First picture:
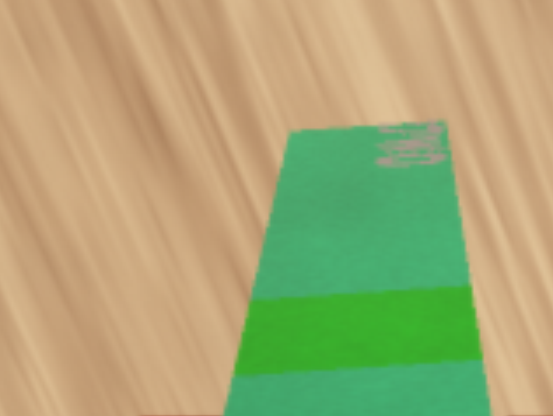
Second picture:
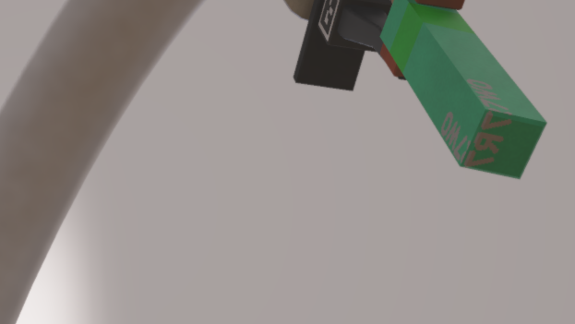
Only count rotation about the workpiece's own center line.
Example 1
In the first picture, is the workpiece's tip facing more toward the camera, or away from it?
away
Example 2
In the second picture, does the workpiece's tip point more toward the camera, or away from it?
toward
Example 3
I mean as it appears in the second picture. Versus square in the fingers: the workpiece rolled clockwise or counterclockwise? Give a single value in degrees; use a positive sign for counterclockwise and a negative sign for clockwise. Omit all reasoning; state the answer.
-4
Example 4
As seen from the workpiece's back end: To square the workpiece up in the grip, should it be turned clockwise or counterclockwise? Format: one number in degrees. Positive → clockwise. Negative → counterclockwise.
+4
